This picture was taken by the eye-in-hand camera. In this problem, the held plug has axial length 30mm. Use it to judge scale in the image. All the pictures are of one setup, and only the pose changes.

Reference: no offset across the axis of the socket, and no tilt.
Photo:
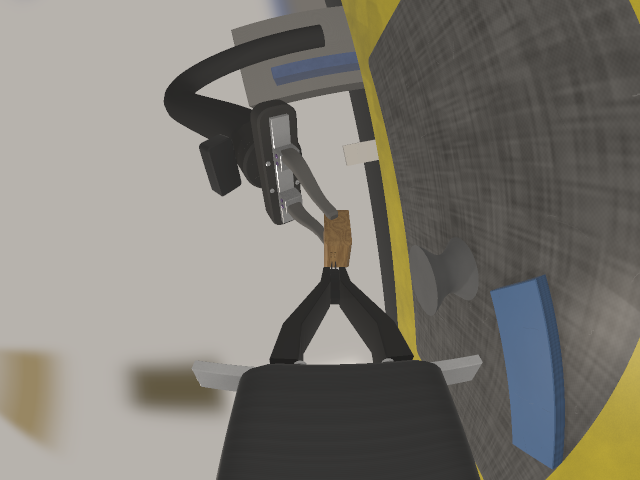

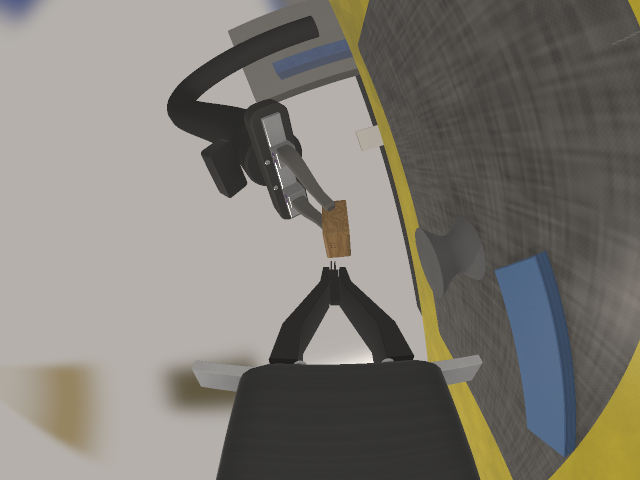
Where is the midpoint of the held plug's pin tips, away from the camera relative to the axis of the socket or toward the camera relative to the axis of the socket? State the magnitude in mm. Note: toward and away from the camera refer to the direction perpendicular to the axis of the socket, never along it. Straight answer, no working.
Toward, 1.1 mm
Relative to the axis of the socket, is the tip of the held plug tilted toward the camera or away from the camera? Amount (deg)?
Toward, 6 degrees
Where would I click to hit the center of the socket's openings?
(333, 245)
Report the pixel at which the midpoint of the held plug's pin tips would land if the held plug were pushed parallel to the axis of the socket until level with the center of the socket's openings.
(332, 244)

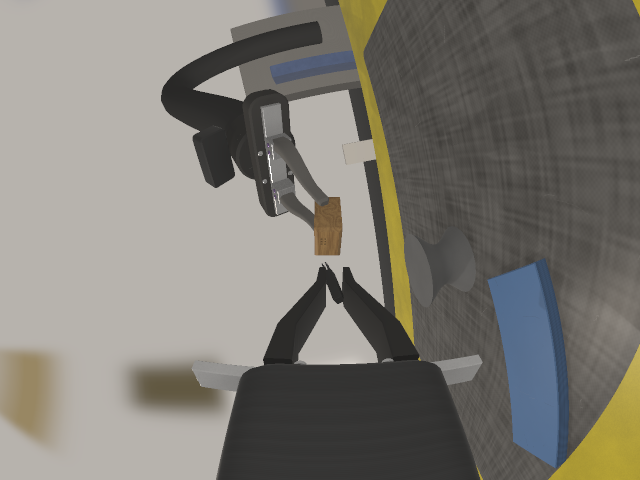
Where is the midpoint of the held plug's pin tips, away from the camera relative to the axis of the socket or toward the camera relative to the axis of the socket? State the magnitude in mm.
Away, 10.2 mm
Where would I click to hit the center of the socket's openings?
(323, 241)
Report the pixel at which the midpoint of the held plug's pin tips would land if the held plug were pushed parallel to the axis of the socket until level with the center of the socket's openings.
(324, 251)

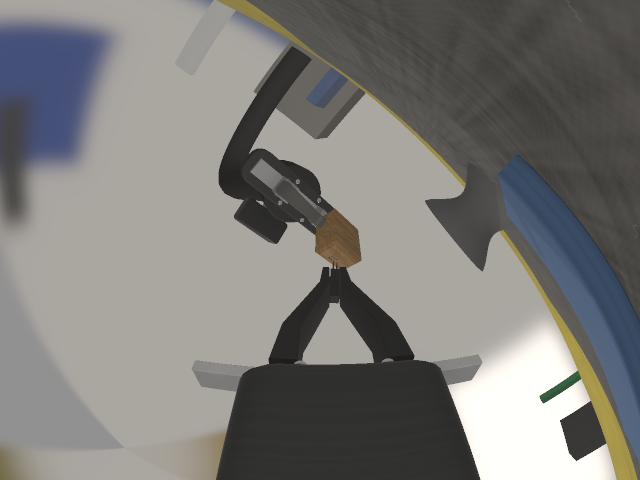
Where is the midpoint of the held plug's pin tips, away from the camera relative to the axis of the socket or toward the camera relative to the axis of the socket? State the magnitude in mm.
Away, 1.5 mm
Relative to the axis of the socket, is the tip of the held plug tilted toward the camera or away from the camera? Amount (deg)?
Away, 5 degrees
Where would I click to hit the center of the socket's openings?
(333, 258)
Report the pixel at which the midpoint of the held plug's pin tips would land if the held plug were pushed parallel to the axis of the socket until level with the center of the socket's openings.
(334, 260)

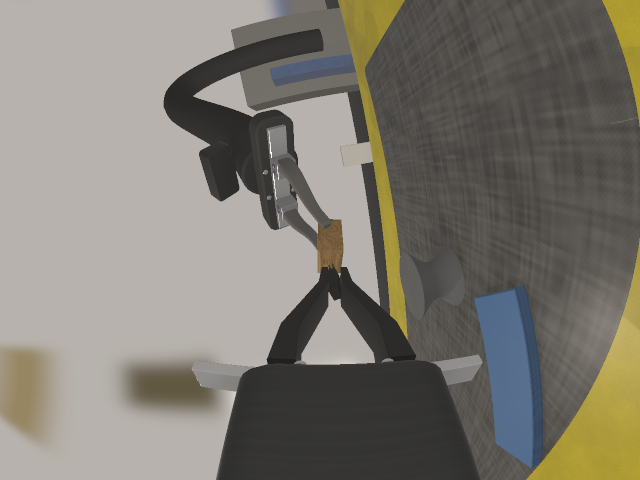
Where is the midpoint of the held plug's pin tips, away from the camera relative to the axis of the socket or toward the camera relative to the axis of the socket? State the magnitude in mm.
Toward, 8.9 mm
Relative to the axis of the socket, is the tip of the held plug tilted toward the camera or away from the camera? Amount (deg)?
Away, 19 degrees
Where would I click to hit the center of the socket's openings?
(325, 262)
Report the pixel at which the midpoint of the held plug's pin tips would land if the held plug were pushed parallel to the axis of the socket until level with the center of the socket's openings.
(331, 254)

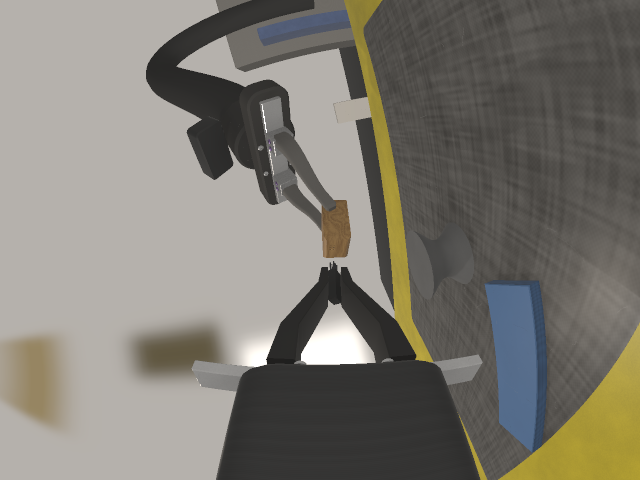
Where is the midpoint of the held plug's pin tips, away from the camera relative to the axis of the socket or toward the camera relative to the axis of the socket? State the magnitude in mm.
Away, 0.1 mm
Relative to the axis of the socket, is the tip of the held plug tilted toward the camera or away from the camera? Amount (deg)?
Away, 10 degrees
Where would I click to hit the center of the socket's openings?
(332, 247)
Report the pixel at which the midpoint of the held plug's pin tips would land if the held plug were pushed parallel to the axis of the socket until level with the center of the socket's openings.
(332, 247)

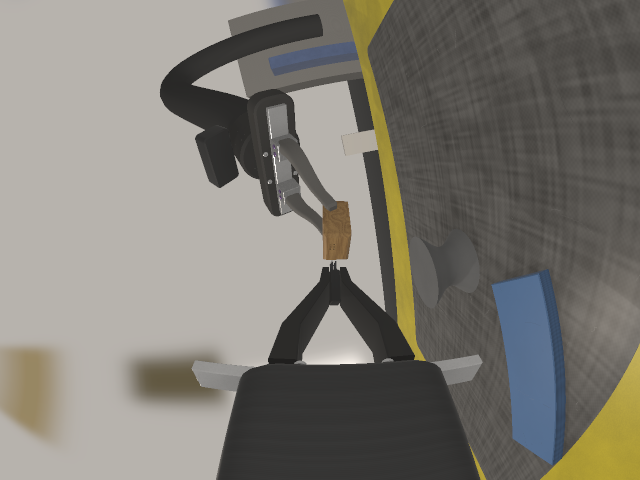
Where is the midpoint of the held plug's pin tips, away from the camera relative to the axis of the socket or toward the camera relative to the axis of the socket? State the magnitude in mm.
Away, 4.2 mm
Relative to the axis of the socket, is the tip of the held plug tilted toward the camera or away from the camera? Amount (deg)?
Toward, 6 degrees
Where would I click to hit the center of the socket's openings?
(332, 247)
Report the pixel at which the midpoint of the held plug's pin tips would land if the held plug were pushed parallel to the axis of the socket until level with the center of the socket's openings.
(332, 250)

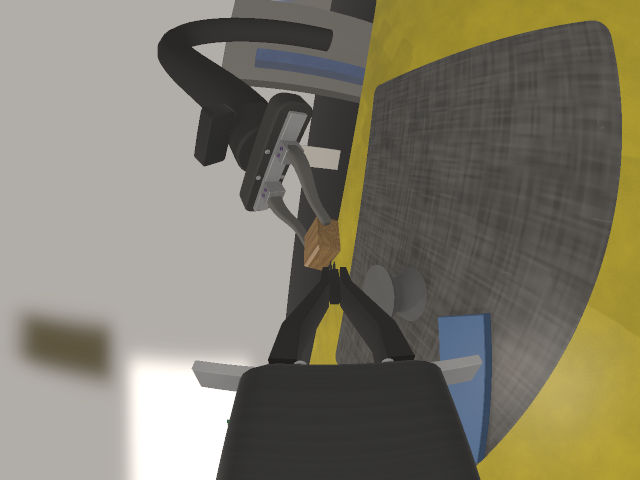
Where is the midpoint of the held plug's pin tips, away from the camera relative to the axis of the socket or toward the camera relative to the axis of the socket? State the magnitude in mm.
Toward, 15.0 mm
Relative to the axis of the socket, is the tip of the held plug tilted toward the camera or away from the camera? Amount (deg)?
Toward, 1 degree
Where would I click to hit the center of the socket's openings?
(319, 257)
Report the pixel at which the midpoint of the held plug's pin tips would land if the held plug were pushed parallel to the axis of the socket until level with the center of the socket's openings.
(330, 244)
